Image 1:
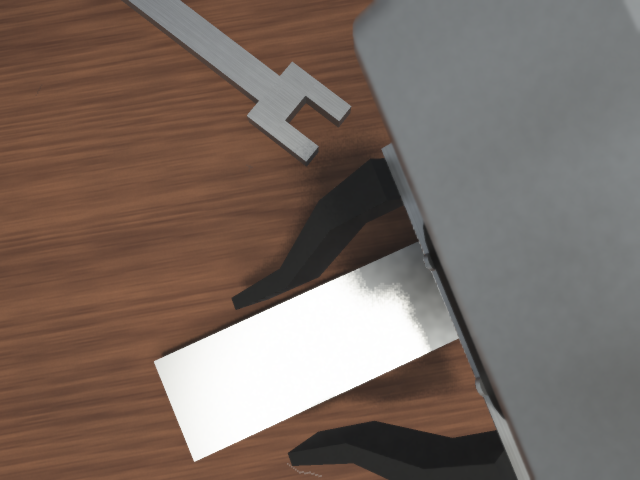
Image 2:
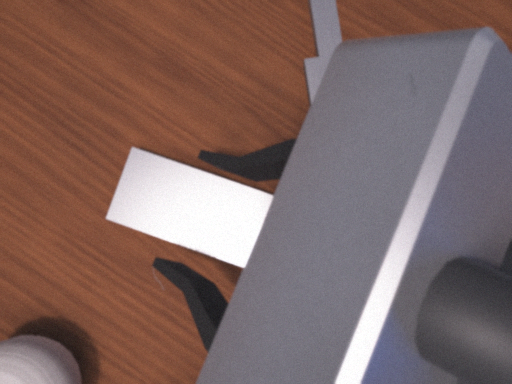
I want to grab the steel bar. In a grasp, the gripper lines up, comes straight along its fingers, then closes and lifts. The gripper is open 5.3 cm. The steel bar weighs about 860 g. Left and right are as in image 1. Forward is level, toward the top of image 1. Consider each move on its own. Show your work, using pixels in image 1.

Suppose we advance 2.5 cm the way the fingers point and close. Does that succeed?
Open fingertips: (213, 322) and (258, 450)
Their height above the table: 2.7 cm
Way in: clear.
Between the pads: nothing. They close 0.8 cm to the side of it.
Answer: No

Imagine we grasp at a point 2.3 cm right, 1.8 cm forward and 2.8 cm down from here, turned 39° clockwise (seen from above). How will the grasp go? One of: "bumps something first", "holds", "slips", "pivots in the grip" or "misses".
Open fingertips: (317, 381) and (355, 262)
Their height above the table: 1.5 cm
Way in: a finger hits the steel bar at (383, 270).
Answer: bumps something first
